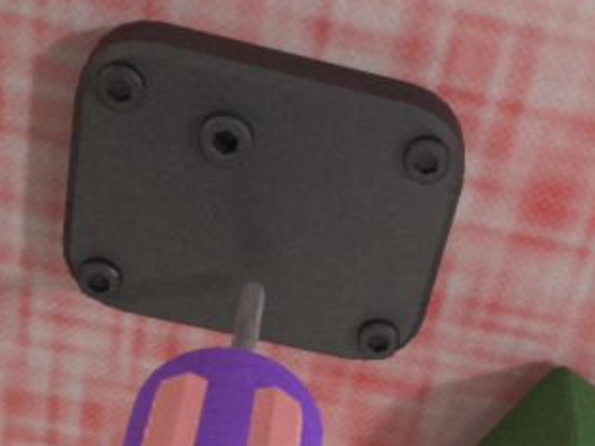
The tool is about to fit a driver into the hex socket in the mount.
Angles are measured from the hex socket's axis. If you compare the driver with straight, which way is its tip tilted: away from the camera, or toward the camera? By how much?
Away from the camera, 5 degrees
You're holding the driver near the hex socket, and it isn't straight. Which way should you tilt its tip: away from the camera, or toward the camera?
toward
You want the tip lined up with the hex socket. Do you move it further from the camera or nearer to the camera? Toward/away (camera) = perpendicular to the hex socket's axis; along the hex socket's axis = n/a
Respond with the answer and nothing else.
Nearer
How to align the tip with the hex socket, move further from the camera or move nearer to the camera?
Nearer
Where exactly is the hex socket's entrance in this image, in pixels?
(224, 143)
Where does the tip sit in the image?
(253, 291)
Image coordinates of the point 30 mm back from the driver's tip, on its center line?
(231, 411)
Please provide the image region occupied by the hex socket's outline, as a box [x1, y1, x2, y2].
[212, 131, 237, 155]
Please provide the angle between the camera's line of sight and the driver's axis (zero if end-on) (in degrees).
27 deg
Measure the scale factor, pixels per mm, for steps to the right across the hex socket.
8.5
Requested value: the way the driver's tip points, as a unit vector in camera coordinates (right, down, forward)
[-0.02, -0.59, 0.81]
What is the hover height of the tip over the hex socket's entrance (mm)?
2.1 mm
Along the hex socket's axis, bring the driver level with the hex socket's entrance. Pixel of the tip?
(255, 282)
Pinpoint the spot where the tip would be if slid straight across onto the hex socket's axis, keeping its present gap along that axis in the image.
(222, 151)
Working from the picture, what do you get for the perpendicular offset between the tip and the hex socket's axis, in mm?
19.2 mm
